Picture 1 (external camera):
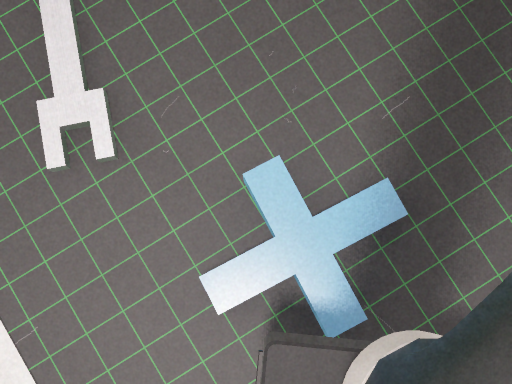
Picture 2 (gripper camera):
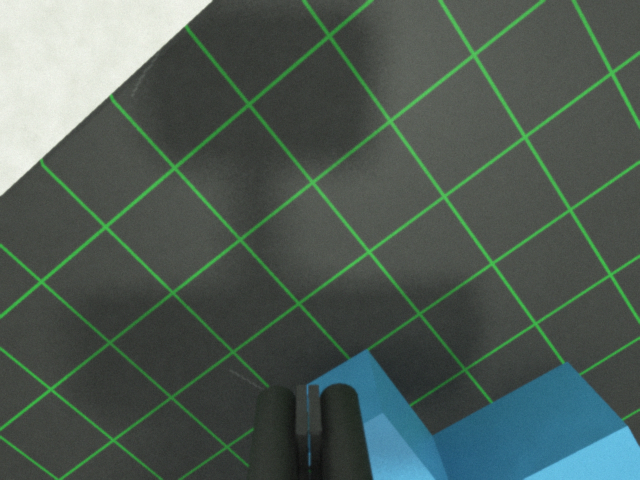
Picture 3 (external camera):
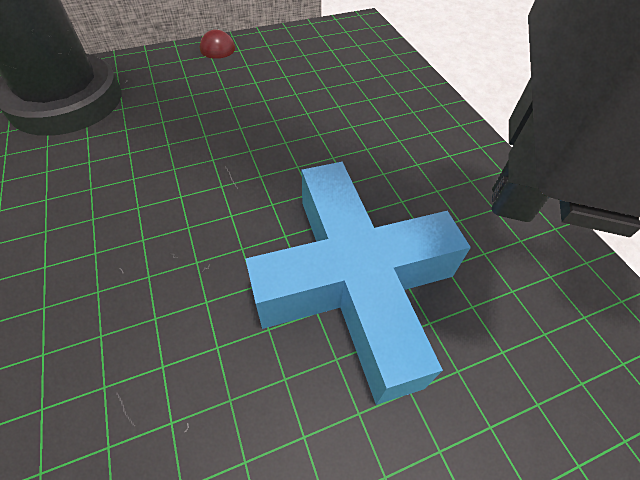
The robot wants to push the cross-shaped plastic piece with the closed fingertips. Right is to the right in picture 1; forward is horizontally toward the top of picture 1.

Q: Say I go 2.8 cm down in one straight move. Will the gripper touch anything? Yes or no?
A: No
